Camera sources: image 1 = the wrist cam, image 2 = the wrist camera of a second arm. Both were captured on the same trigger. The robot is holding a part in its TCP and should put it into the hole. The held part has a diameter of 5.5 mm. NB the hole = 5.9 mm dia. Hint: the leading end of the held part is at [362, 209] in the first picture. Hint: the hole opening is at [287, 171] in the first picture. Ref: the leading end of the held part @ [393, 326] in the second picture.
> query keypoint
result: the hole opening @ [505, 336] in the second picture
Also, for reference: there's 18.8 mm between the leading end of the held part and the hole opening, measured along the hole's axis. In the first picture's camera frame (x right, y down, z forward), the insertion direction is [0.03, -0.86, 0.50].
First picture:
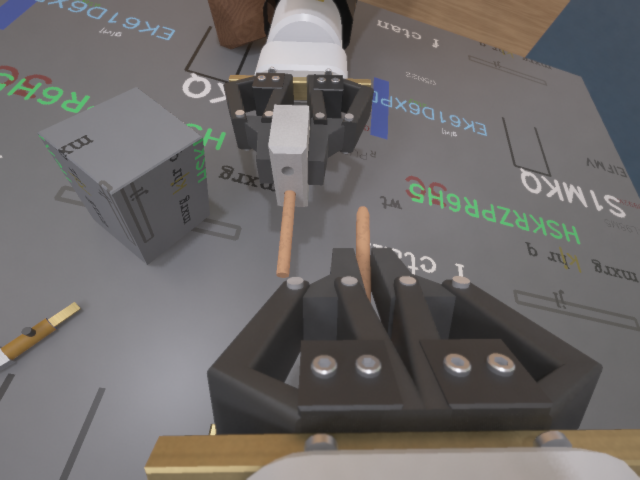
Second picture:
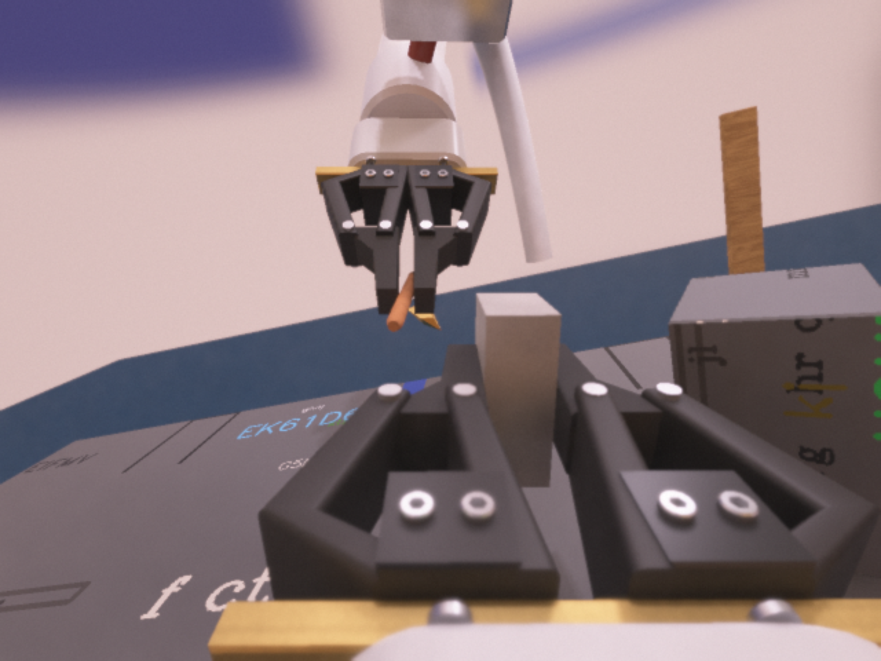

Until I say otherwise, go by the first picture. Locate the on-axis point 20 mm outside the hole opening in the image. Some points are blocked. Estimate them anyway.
[284, 206]

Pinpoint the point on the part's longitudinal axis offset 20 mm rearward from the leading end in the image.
[363, 247]

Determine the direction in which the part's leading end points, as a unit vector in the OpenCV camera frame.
[0.07, -0.81, 0.59]

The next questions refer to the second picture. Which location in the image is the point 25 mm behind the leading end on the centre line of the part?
[402, 303]

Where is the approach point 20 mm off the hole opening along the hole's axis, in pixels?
[496, 320]

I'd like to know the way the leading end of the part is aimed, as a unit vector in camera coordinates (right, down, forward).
[-0.05, 0.35, -0.93]

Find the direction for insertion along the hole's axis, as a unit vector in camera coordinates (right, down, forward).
[0.00, 0.26, -0.97]

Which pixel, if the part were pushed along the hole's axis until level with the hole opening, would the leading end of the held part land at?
[386, 342]

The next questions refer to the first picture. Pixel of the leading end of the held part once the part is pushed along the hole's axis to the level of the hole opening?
[361, 175]

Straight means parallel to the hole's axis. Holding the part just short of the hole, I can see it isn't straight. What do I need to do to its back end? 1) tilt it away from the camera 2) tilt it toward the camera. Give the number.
1

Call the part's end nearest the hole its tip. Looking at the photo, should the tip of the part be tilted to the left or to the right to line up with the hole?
To the left.

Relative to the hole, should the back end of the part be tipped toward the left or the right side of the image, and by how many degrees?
Toward the right side, 2.7 degrees

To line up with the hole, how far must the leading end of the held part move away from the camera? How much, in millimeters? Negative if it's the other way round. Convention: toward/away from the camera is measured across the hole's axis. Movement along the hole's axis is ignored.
-2

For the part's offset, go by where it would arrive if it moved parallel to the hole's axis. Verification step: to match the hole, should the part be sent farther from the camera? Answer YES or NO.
NO

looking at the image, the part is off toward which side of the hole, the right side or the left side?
the right side

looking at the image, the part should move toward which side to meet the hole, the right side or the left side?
the left side

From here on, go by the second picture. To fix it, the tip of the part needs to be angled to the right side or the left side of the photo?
It needs to be angled to the right side.

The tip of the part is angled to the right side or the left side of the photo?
It is angled to the left side.
